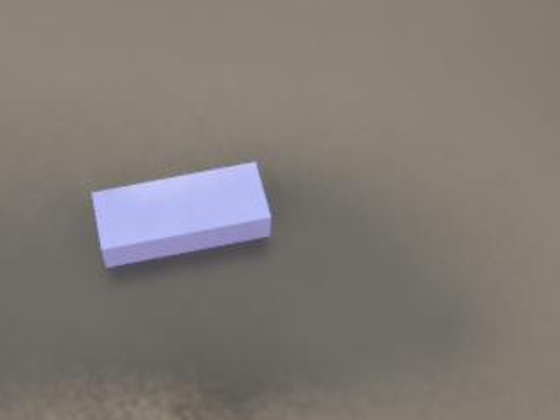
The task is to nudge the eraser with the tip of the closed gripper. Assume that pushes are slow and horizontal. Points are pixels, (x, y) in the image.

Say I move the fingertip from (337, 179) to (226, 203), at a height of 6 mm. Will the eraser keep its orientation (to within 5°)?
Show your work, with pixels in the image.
In the image, it goes mostly left.
The center of mass is at (181, 214).
The push's line passes through the center of mass.
Pushing left, through the center of mass, slides it with almost no turn.
Answer: Yes
